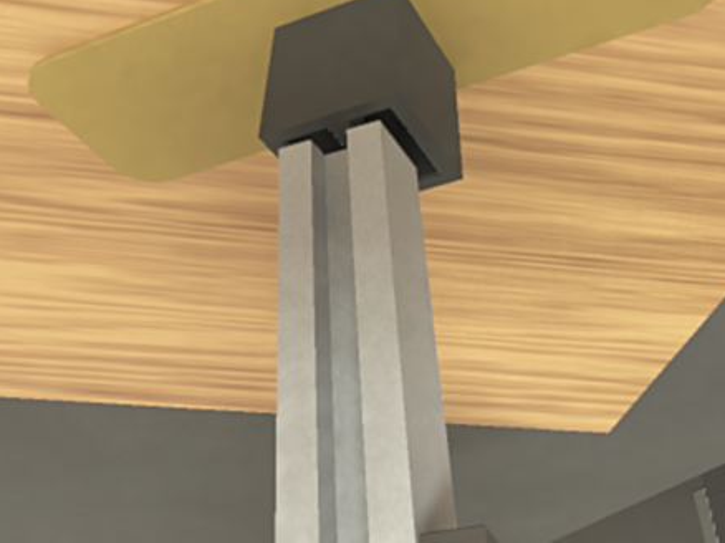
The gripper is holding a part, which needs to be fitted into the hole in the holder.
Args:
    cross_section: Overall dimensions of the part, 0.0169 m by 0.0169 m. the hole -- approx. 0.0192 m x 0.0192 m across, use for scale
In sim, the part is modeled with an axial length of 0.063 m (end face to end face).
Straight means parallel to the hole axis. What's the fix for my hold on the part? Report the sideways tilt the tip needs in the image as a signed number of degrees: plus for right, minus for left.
5°
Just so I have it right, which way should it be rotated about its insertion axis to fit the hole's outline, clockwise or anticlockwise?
Anticlockwise
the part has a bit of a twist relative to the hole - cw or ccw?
cw
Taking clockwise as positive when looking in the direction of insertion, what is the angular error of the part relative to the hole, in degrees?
5°
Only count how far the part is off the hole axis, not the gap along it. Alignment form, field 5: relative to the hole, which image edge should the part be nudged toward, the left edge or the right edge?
Right edge
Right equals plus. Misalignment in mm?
-2.3 mm
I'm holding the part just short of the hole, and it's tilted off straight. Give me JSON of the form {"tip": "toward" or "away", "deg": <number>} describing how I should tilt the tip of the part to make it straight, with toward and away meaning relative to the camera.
{"tip": "away", "deg": 7}
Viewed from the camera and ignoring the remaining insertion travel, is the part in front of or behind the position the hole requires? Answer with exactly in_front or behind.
in_front
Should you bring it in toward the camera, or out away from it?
Out away from it
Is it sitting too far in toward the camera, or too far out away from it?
Too far in toward the camera
